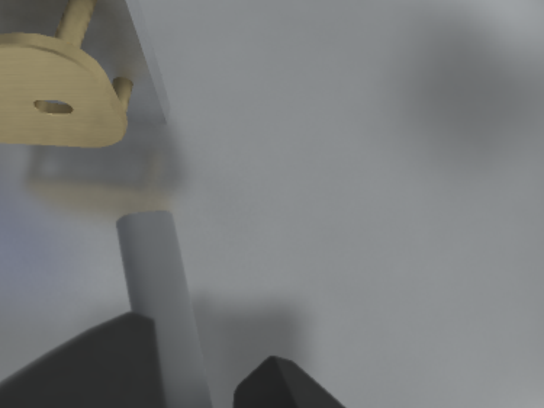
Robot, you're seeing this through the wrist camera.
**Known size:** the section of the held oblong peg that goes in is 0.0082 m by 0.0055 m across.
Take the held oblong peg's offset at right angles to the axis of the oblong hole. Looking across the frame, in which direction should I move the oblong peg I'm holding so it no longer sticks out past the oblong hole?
To the left.

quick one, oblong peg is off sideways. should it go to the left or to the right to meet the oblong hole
to the left

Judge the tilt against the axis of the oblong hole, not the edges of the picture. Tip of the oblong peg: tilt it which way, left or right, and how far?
19° to the right

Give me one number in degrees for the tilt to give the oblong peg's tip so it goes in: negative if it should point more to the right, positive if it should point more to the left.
-19°

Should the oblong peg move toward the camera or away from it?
away

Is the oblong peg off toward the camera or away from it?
toward

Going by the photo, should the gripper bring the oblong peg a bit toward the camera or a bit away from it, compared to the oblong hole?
A bit away from the camera, 23 mm.

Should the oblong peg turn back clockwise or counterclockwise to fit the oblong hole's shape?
counterclockwise

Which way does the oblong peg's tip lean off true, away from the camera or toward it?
Away

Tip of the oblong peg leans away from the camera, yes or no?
Yes
